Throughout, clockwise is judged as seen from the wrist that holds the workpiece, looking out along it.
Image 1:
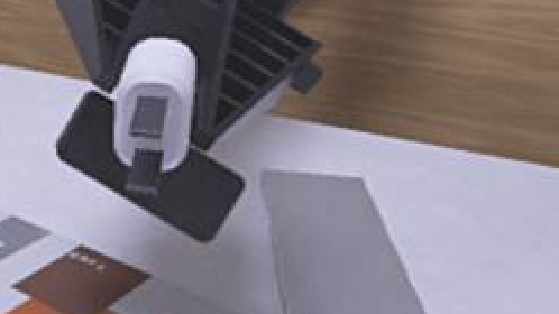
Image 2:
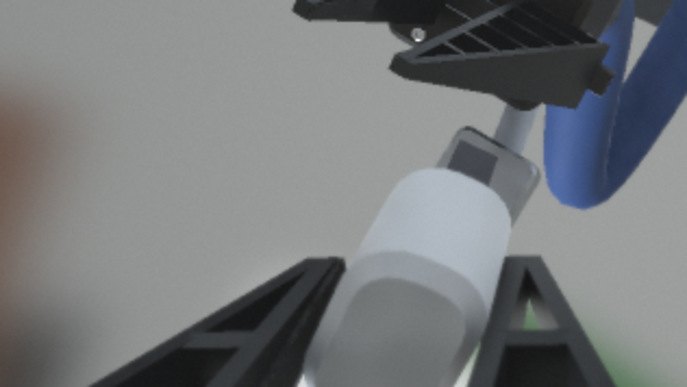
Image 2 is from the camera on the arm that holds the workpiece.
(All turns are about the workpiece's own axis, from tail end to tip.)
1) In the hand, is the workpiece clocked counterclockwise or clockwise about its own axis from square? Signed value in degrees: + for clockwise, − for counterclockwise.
29
